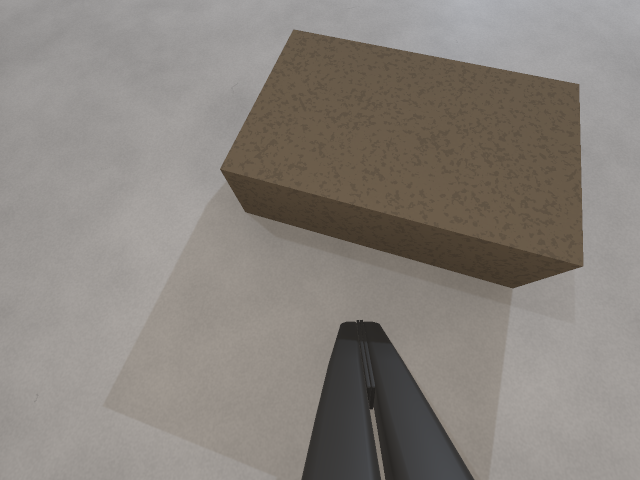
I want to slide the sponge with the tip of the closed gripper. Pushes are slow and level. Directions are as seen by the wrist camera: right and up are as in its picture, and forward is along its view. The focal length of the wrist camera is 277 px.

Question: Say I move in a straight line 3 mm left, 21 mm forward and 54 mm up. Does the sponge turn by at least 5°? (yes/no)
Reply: yes

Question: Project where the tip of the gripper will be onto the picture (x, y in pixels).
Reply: (343, 164)

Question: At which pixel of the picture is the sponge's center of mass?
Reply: (398, 153)

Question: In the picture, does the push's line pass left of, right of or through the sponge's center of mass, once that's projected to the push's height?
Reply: Left of it
